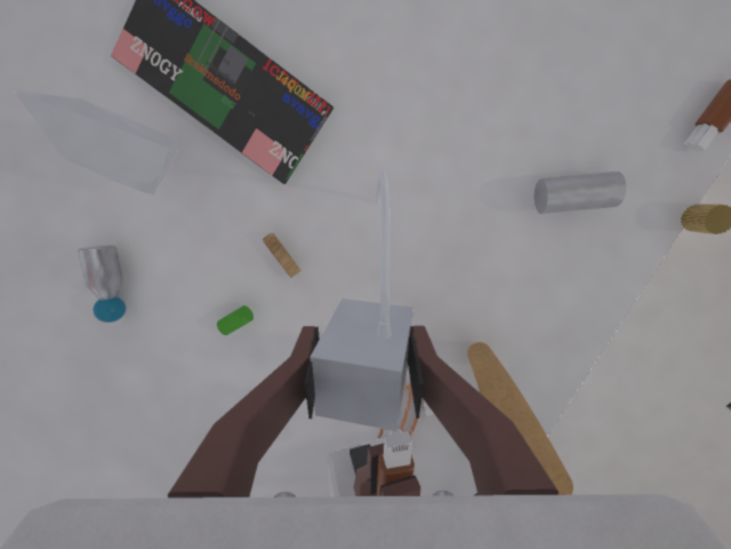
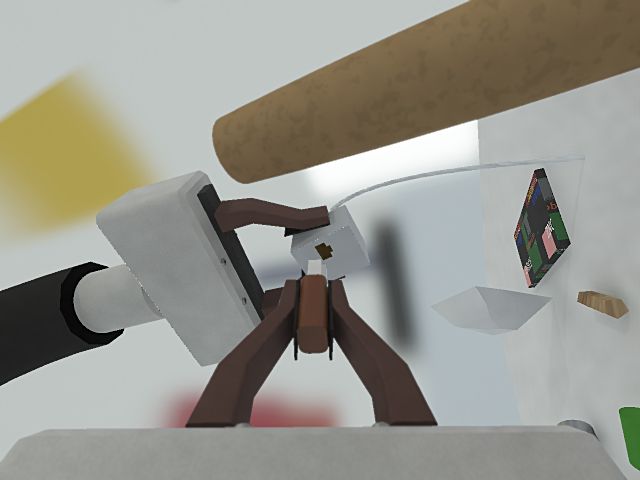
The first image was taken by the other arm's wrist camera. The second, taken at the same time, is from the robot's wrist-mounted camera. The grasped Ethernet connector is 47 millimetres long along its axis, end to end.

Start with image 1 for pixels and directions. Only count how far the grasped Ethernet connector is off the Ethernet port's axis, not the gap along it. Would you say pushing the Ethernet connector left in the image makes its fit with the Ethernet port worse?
No

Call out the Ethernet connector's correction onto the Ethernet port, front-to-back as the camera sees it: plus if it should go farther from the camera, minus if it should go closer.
+1.5 mm

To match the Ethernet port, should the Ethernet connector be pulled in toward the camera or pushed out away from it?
Pushed out
